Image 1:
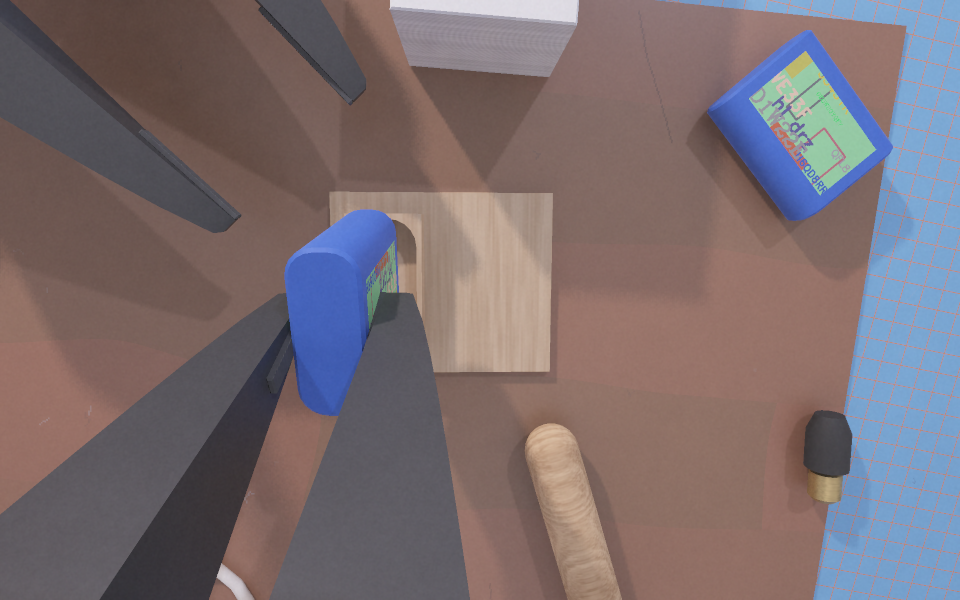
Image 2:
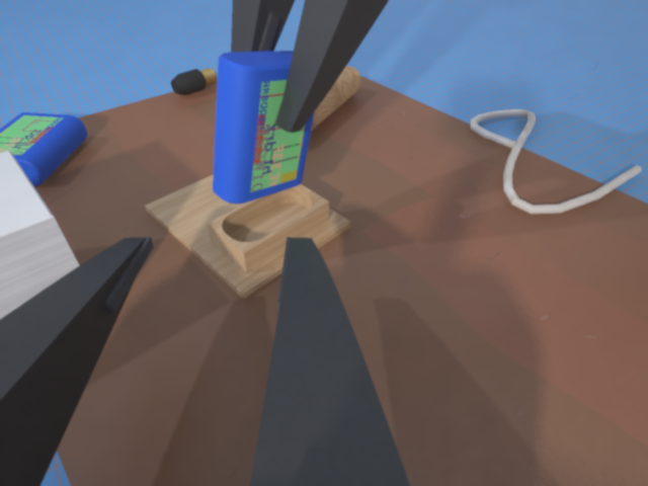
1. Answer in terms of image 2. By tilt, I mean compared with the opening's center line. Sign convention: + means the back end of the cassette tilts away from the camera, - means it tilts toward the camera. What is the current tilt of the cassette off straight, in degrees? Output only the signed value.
+5

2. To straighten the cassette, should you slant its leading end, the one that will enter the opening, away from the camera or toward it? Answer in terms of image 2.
away

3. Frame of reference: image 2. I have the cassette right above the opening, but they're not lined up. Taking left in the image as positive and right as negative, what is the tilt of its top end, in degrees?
-10°

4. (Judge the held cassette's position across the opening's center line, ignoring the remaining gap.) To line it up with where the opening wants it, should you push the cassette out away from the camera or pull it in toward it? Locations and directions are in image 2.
Push out

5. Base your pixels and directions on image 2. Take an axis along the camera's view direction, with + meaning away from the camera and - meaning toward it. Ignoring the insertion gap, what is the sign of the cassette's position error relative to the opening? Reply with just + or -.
-

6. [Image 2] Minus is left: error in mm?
-4.0 mm

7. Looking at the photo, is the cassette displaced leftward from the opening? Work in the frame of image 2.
Yes

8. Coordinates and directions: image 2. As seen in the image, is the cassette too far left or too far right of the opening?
Too far left
